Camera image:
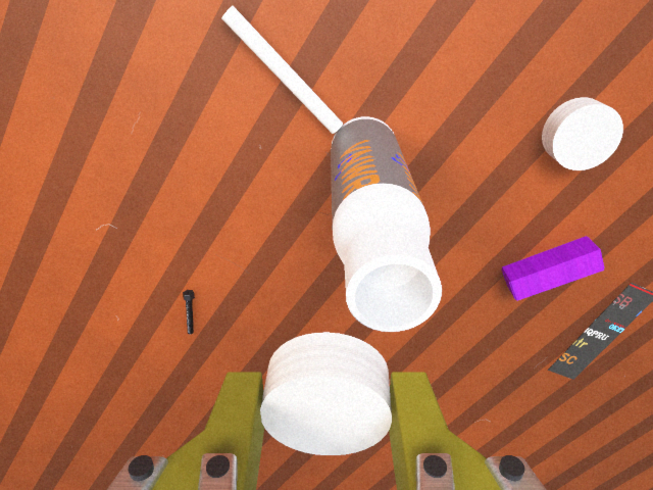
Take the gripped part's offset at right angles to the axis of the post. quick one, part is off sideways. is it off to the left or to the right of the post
to the left

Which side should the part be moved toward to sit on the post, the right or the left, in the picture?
right

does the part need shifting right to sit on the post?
yes

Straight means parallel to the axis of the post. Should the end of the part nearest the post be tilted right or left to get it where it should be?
left

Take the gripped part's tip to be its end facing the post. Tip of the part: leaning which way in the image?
Right

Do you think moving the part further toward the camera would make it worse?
No

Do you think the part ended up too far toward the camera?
No

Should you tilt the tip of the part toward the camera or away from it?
away

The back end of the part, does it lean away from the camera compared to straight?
Yes

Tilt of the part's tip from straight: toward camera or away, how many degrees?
Toward, 4.4°
